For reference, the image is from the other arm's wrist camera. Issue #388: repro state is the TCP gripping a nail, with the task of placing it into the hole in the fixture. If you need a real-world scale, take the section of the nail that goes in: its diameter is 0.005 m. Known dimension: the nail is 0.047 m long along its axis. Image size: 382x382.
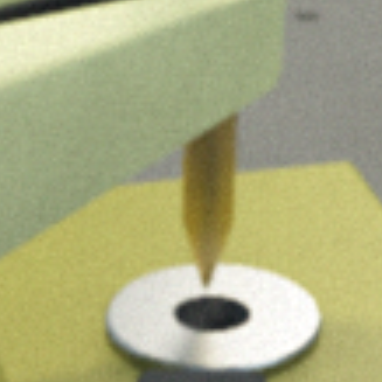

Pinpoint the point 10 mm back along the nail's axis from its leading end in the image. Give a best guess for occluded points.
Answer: (208, 195)
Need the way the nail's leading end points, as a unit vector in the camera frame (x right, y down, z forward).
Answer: [0.02, 0.85, 0.53]
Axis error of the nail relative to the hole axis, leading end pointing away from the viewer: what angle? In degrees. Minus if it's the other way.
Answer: 0
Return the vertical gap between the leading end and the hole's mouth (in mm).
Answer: 2 mm
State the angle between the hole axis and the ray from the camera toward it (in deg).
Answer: 61°
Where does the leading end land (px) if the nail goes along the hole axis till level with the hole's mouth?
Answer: (205, 307)
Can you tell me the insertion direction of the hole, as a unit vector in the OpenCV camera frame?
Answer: [0.02, 0.84, 0.54]
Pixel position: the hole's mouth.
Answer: (212, 313)
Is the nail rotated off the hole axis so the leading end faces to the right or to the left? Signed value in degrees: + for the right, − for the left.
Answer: 0
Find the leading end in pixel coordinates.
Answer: (206, 288)
